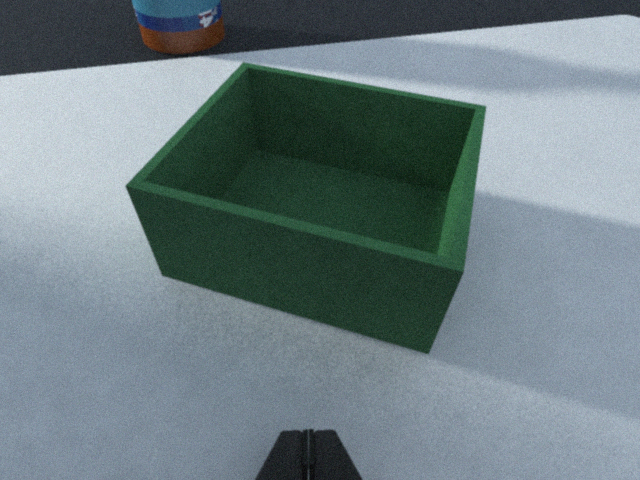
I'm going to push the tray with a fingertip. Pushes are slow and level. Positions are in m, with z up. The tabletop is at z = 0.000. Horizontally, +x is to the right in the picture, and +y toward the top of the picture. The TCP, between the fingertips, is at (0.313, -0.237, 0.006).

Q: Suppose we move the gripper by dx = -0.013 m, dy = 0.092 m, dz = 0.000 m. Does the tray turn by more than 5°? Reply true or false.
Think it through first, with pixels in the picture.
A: The push goes from (308, 437) to (282, 222).
In the picture, it goes mostly up.
The center of mass is at (324, 200). Projected to the push's height, it's at (323, 221).
The push's line passes left of the center of mass.
Pushing up, left of the center of mass, turns it clockwise.
Answer: true

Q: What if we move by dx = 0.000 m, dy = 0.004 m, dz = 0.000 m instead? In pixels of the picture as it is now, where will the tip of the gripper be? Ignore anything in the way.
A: (308, 423)
